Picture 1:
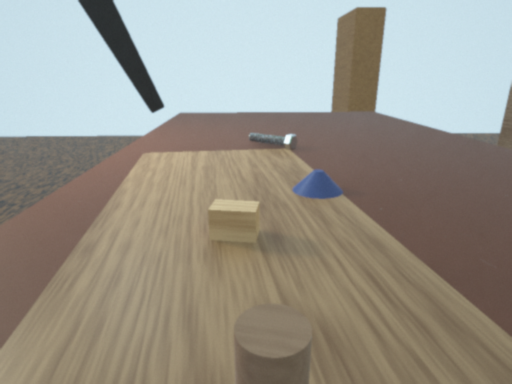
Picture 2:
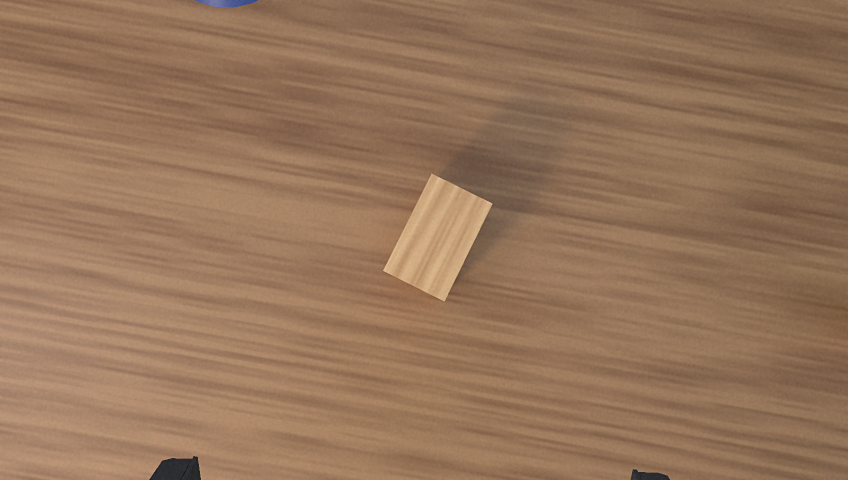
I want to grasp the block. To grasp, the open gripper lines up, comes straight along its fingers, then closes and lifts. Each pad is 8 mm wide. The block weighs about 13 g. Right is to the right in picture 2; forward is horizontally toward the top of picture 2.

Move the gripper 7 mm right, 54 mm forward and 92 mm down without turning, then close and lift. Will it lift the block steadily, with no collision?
Yes.
